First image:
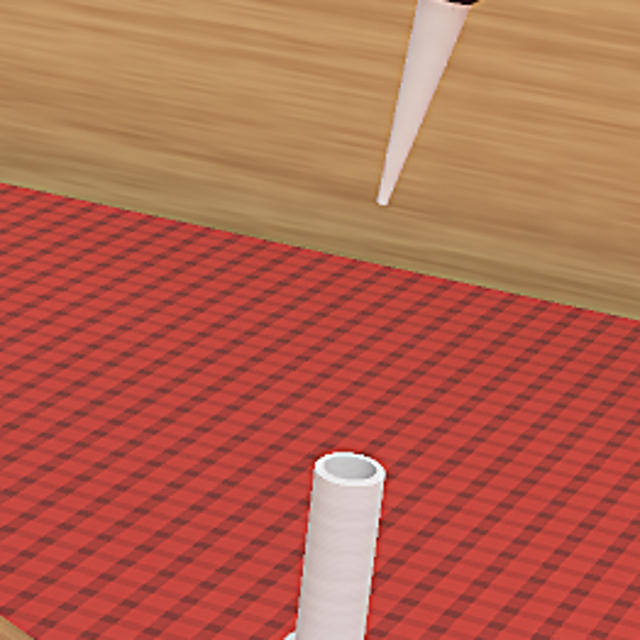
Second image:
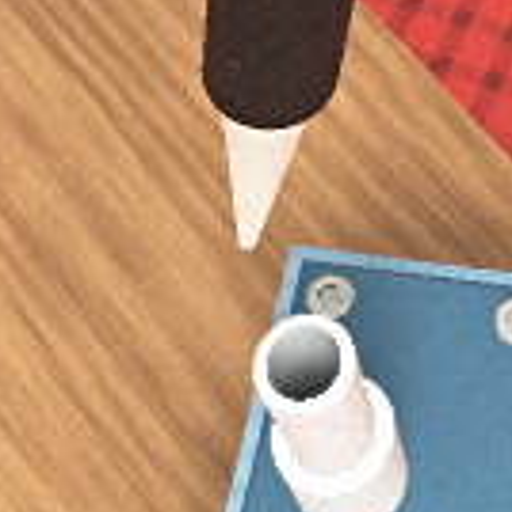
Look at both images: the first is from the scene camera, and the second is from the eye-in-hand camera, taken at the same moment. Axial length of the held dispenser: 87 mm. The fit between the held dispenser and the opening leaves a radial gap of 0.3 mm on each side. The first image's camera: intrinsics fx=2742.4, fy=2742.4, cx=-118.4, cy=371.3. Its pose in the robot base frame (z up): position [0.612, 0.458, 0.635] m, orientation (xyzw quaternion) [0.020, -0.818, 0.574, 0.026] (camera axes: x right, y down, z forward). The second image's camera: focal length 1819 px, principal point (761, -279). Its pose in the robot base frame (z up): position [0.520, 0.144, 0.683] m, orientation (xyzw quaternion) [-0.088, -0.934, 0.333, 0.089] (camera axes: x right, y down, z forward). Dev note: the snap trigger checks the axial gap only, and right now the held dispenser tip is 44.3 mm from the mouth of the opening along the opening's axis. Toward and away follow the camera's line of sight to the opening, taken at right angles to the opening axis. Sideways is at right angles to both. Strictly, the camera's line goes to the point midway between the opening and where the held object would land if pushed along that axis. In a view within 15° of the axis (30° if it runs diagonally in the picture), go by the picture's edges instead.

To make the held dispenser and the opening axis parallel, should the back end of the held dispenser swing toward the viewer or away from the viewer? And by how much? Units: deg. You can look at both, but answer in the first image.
5 degrees toward
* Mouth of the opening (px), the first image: (350, 467)
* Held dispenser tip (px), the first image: (381, 202)
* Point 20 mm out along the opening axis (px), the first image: (364, 350)
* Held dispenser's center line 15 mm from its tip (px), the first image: (411, 107)
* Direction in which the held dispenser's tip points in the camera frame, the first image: [-0.22, 0.90, 0.38]
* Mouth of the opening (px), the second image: (303, 362)
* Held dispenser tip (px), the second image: (247, 240)
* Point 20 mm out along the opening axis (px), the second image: (281, 310)
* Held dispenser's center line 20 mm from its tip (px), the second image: (261, 143)
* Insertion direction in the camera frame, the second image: [-0.10, 0.56, 0.82]
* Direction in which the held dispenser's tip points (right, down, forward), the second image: [-0.27, 0.61, 0.75]
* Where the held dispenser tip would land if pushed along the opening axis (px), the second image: (302, 370)
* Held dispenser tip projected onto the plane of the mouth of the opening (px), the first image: (349, 470)
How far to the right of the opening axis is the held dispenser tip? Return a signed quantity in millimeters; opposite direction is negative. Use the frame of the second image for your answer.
-0.4
